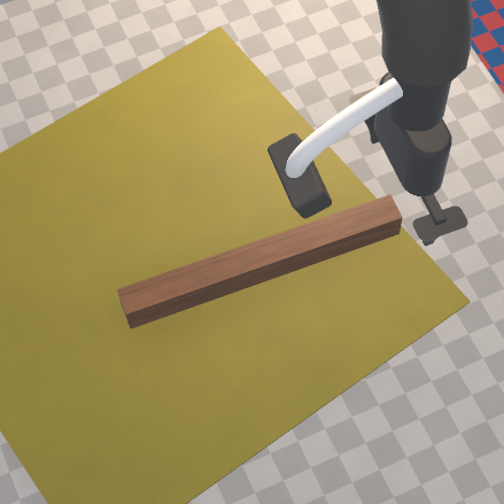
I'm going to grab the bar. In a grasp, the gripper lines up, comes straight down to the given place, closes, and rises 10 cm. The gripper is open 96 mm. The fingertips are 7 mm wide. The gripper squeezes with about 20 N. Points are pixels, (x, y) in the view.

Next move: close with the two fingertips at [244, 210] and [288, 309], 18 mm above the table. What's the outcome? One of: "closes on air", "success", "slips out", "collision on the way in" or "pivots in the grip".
success
